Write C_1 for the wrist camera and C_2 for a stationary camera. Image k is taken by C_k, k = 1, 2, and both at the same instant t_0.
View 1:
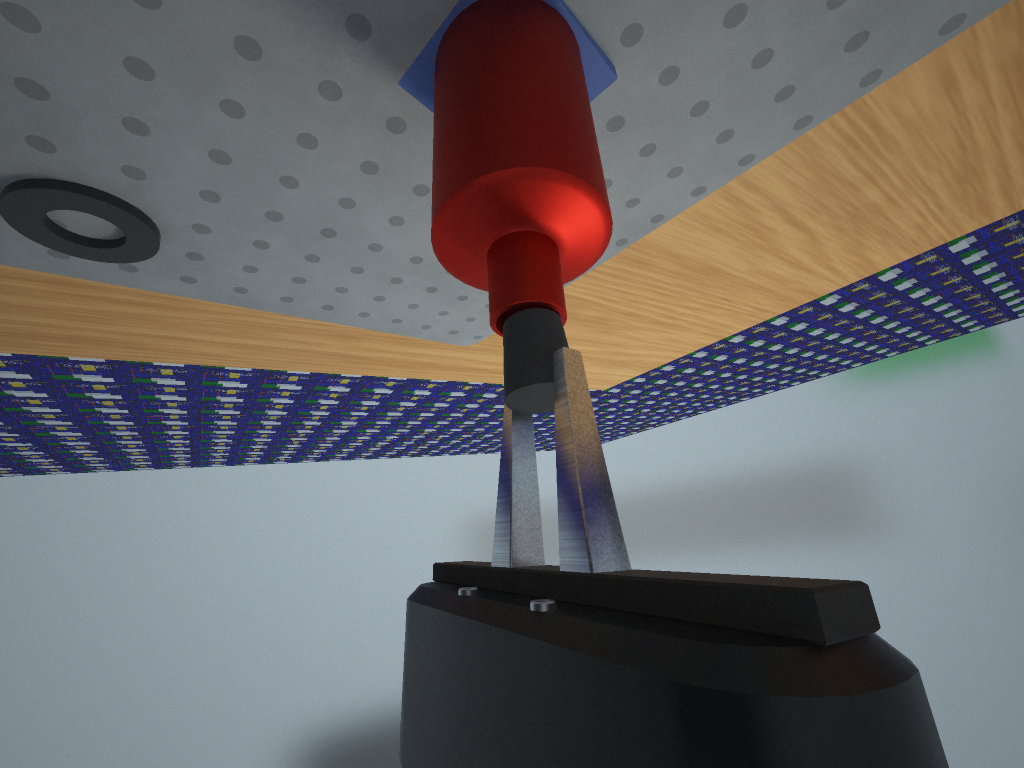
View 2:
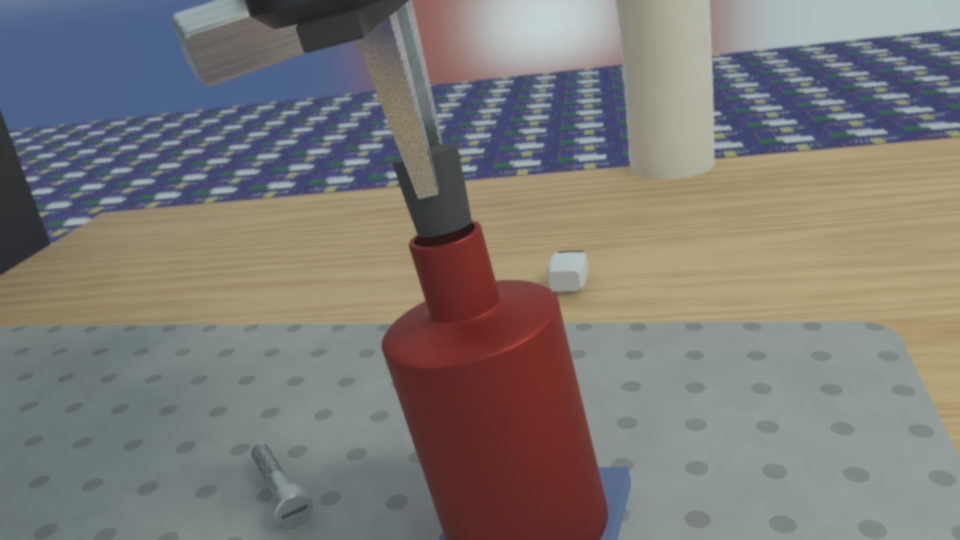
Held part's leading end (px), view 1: (532, 325)
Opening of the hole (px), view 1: (528, 322)
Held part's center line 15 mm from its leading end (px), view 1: (538, 369)
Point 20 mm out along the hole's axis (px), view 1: (533, 383)
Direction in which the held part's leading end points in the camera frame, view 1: [-0.09, -0.89, 0.44]
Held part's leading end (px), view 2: (444, 227)
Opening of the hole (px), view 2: (444, 233)
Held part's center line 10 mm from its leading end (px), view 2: (436, 197)
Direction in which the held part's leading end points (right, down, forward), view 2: [0.24, 0.93, 0.29]
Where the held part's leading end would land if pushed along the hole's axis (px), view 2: (446, 232)
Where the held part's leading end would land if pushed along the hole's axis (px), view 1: (532, 320)
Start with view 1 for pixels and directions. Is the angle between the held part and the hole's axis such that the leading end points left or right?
Left
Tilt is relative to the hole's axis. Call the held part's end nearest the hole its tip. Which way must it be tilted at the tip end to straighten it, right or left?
right
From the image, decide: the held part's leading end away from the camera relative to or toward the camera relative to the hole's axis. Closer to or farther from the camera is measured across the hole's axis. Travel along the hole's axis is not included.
Toward
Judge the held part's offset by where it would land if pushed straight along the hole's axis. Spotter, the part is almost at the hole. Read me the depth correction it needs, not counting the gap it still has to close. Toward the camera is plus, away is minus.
-1 mm
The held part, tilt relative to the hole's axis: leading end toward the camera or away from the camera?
Away
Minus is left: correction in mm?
-1 mm
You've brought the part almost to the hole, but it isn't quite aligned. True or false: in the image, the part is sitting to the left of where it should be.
False
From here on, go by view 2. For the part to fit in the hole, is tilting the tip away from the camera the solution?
Yes
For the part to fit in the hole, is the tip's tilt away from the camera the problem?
No
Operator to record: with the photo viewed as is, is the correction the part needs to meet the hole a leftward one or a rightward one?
Leftward
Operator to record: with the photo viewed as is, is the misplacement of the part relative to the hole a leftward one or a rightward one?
Rightward
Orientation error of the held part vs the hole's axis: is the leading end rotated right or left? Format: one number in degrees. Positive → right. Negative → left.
-0.7
